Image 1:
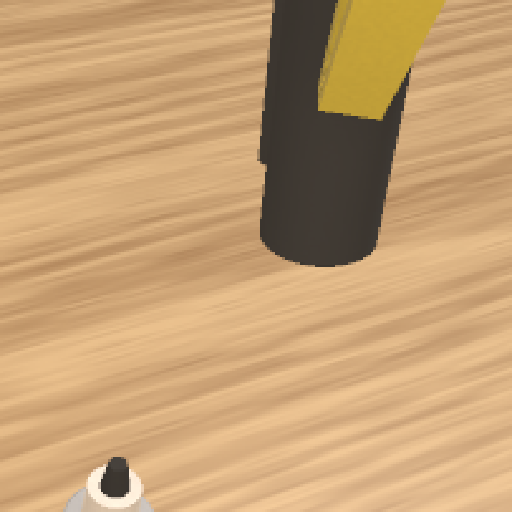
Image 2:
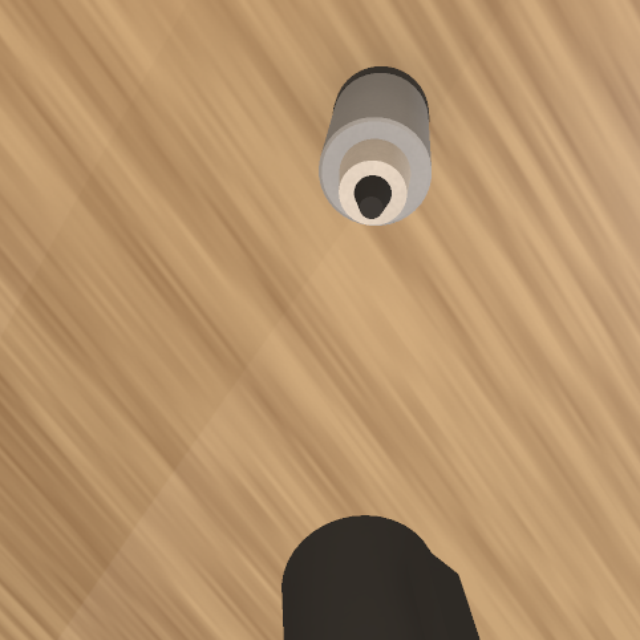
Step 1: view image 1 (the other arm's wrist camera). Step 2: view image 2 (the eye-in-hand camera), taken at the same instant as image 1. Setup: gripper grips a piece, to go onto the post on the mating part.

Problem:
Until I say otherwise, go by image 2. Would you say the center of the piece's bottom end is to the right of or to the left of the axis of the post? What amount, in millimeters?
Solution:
2.7 mm right

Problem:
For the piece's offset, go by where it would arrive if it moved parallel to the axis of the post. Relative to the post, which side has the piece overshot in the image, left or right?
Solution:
Right

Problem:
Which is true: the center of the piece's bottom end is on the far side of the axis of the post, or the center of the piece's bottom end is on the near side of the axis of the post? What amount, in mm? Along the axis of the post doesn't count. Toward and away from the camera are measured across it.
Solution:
24.7 mm to the far side

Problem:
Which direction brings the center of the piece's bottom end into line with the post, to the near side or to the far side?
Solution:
Near side

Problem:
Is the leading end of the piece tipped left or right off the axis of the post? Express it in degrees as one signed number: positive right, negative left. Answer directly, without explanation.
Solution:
-8

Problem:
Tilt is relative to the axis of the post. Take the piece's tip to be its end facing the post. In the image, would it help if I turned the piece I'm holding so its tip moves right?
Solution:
Yes

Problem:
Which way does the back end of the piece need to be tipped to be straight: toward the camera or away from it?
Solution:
The back end needs to be tipped away from the camera.
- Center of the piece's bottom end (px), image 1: (317,236)
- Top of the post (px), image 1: (118,463)
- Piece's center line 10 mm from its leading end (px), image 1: (326,176)
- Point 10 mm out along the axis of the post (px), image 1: (123,430)
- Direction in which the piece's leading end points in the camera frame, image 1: [0.00, 0.72, 0.69]
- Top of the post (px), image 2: (371,207)
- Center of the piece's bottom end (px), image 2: (359,583)
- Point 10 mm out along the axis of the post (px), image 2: (368,229)
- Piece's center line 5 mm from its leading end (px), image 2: (364,609)
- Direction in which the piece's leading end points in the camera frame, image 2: [-0.12, -0.29, 0.95]
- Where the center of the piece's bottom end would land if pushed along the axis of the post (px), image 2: (376,347)
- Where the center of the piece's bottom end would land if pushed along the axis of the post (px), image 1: (242,478)
